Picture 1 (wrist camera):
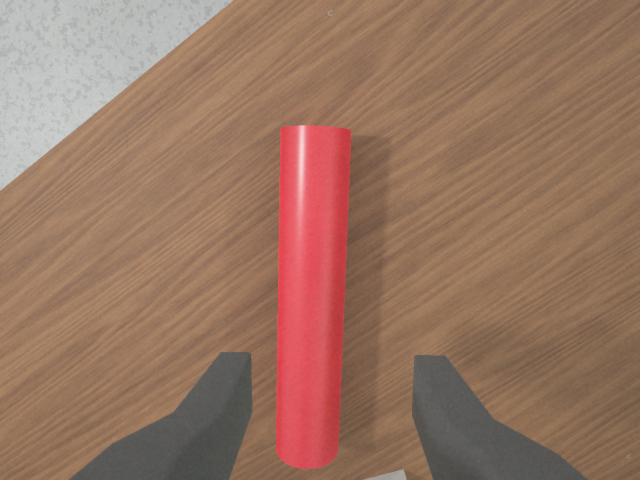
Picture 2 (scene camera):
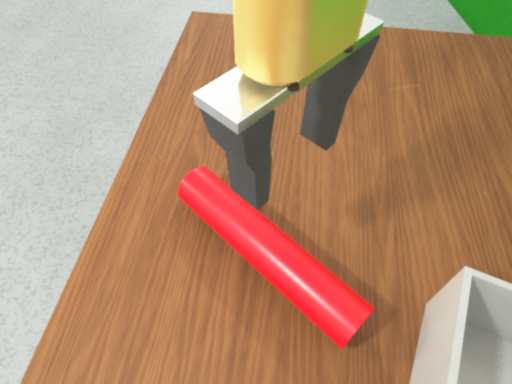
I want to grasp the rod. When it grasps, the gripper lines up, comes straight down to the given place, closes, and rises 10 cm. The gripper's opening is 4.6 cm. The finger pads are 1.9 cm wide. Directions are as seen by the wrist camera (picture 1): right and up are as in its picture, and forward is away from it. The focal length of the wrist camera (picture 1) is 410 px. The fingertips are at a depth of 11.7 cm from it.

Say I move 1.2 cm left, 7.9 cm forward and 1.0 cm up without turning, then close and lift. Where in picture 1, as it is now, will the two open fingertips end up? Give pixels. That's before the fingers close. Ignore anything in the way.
[254, 304] and [350, 305]

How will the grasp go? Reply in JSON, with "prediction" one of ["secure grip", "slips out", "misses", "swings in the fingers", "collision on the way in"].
{"prediction": "secure grip"}

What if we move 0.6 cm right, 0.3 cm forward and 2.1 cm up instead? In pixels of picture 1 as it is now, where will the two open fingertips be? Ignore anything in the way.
[275, 309] and [433, 311]

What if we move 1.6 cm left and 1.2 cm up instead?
[197, 342] and [358, 344]

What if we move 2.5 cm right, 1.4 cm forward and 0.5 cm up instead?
[337, 353] and [482, 356]
